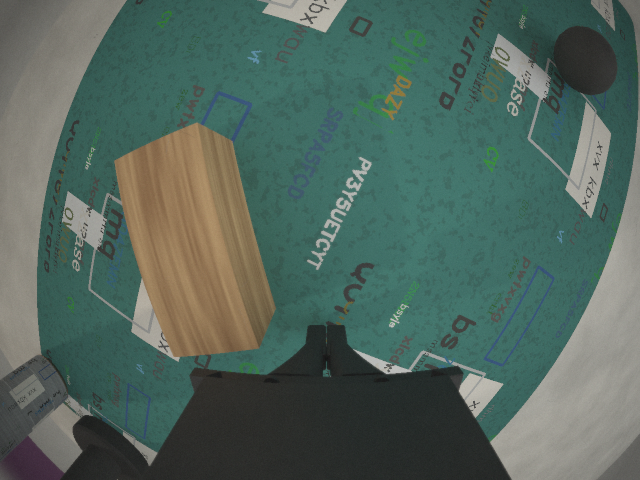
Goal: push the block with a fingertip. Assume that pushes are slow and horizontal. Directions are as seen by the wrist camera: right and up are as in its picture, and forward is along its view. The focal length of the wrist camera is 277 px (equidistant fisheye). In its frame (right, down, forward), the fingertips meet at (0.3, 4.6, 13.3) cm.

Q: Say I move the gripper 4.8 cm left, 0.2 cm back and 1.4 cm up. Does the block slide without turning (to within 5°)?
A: No.

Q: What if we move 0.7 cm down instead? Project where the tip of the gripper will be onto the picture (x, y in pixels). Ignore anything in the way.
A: (326, 346)

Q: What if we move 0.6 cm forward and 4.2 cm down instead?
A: (325, 396)
